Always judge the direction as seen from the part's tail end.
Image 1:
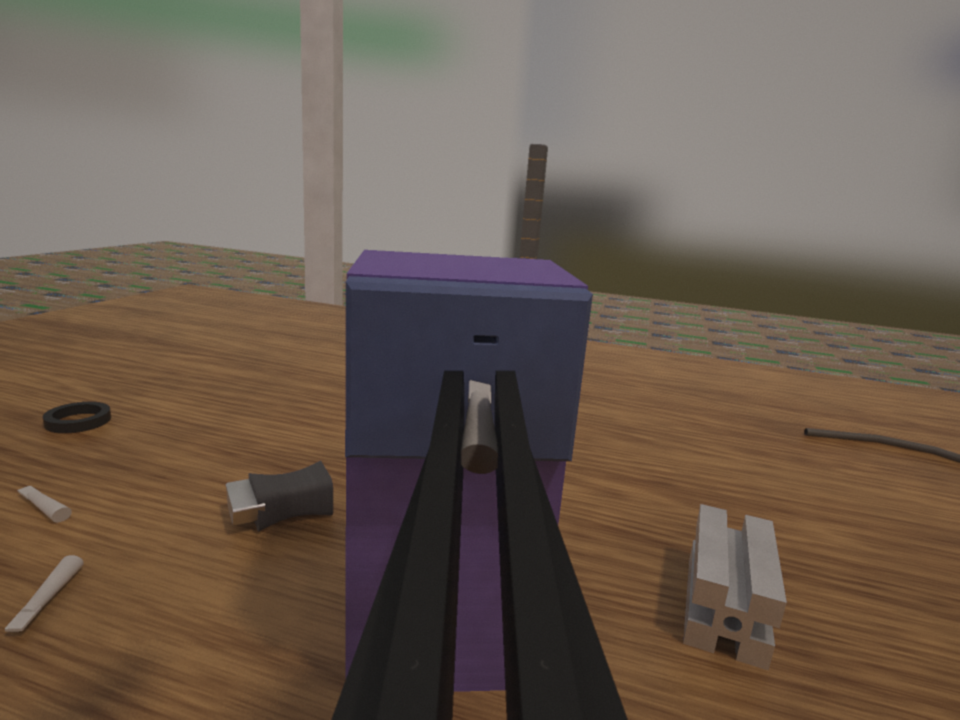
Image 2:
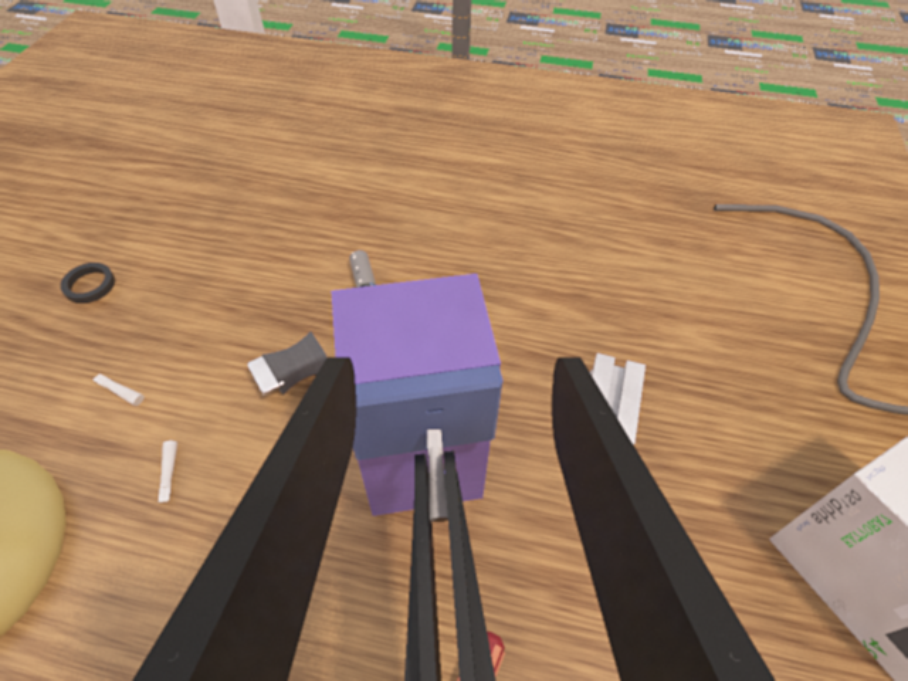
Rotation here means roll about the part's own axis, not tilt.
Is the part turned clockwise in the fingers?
yes
